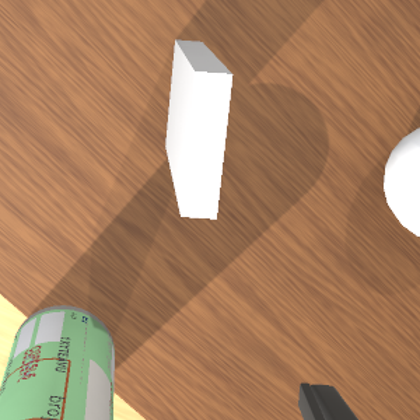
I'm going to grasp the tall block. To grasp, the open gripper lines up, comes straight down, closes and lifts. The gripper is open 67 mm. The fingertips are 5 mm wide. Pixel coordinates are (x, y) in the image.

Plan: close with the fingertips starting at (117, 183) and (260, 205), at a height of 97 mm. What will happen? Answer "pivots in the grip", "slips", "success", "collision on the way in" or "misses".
success
